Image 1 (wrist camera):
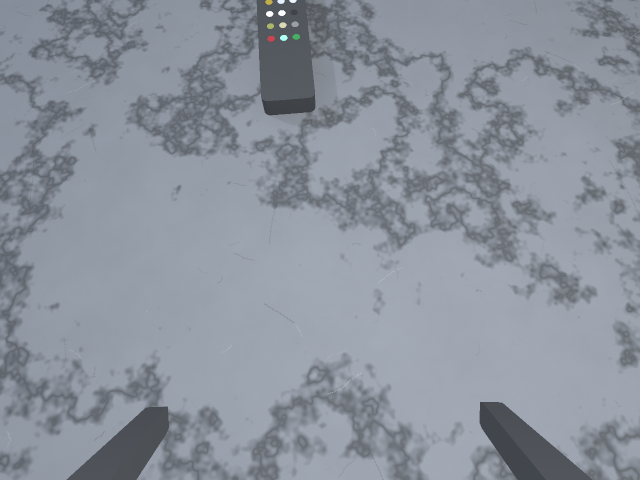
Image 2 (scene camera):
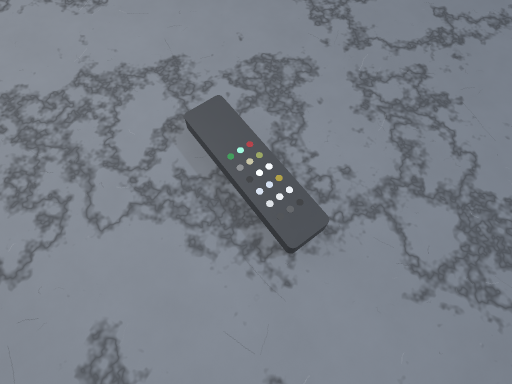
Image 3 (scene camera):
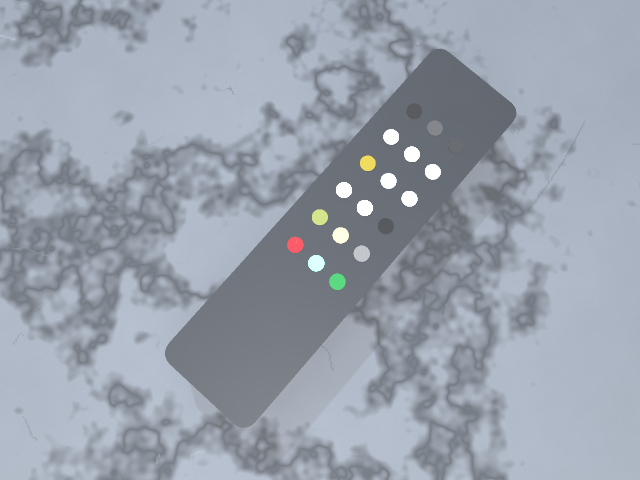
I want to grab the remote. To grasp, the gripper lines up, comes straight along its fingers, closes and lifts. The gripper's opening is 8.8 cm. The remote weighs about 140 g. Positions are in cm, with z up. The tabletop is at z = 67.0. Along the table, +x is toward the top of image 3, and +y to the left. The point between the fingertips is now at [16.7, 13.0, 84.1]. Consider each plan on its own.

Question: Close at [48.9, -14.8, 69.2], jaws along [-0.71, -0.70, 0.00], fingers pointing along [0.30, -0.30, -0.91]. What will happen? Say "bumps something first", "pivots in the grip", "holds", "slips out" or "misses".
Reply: misses

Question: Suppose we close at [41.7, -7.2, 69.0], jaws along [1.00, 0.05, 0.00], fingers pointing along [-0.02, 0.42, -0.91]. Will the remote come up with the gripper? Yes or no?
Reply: No

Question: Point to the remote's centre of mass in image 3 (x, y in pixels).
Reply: [345, 231]

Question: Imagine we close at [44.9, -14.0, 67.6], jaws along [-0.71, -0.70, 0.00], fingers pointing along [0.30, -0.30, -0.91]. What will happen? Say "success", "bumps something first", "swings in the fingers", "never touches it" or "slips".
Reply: bumps something first

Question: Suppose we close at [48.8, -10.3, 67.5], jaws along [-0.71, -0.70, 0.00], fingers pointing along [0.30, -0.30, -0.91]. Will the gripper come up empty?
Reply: Yes.

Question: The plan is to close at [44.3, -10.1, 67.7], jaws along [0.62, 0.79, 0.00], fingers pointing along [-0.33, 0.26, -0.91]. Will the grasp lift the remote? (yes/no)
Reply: yes

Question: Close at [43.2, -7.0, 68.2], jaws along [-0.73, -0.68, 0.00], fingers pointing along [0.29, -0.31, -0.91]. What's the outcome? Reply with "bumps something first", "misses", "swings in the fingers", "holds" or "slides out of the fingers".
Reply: holds

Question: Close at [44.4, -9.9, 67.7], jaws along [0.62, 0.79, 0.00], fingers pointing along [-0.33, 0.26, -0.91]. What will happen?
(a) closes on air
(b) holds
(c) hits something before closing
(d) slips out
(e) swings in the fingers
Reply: b

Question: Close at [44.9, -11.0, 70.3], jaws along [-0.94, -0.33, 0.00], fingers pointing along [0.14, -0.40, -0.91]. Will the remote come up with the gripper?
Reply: No

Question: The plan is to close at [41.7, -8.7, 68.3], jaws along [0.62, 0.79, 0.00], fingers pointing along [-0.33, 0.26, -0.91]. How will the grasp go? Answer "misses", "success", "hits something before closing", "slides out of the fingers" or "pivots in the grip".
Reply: success

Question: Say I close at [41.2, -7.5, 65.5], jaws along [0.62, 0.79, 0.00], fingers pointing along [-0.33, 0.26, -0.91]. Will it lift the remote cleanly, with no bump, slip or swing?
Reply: No.

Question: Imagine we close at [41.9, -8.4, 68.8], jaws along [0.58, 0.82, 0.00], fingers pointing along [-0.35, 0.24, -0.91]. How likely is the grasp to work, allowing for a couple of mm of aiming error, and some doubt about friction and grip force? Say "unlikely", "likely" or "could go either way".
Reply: likely
